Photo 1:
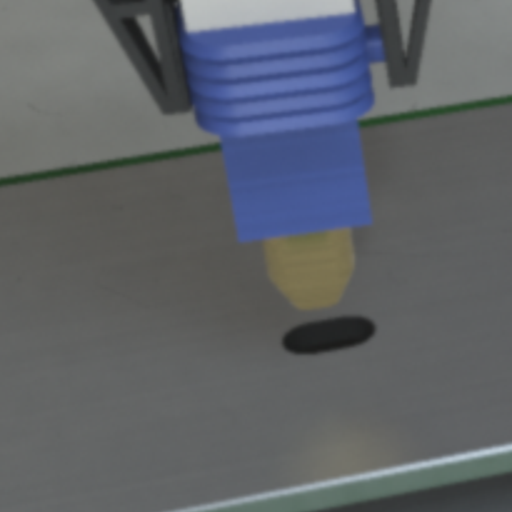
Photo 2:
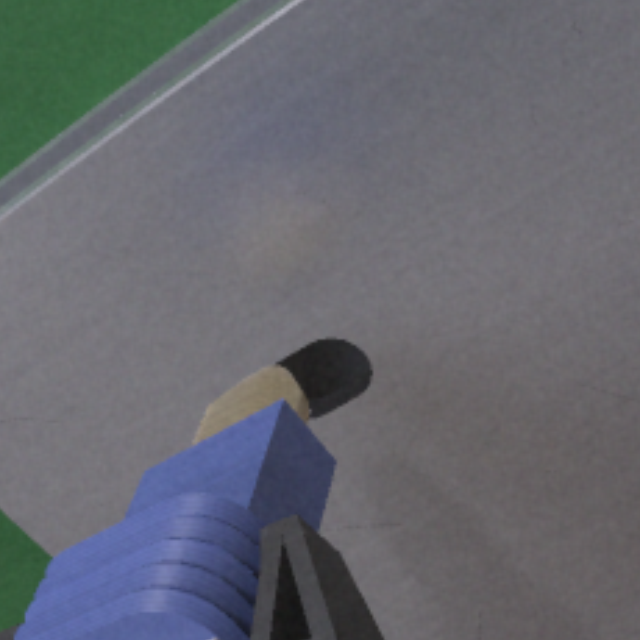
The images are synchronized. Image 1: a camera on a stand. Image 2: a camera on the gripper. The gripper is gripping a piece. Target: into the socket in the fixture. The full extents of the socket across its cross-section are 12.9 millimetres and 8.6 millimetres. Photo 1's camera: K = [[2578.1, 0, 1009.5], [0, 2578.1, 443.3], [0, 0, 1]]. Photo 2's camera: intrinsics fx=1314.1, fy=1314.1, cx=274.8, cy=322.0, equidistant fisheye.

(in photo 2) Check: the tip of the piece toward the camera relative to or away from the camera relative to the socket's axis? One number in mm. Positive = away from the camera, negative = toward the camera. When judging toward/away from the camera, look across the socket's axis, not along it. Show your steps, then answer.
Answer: Photo 2: tip at [266, 386], socket at [317, 380]
Photo 1: tip at [316, 300], socket at [328, 335]
Let g be the gap along the axis, d the offset away from photo 2's camera, and s the offset to the right in photo 2
s ≈ -5.1 mm
In photo 2 it looks 1.5 mm out along the axis: 0.6 g + 0.8 d + 0.02 s = 1.5
In photo 1 it looks 4.9 mm out along the axis: 0.85 g + 0.36 d + 0.38 s = 4.9
Solving: g = 10.5 mm, d = -5.9 mm
Answer: -5.9
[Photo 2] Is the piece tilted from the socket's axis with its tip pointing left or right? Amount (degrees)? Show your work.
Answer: Tip at [266, 386]
30 mm back along its center line: [195, 588]
If it were straight, that would be at [219, 599]
The difference has a component of 25.6 px left
At about 12.11 px/mm, that's 25.6 / 12.11 = 2.1 mm
Its tail end leans asin(2.1 / 30) = 4° that way, so its tip points right
Answer: 4 degrees right
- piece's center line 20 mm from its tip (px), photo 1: [295, 172]
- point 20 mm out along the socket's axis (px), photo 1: [303, 209]
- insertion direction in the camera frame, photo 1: [0.02, 0.82, 0.58]
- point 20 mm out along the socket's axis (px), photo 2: [296, 500]
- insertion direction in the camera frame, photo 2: [0.12, -0.55, 0.83]
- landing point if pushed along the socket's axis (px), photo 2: [279, 329]
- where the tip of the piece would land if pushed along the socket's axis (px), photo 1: [329, 364]
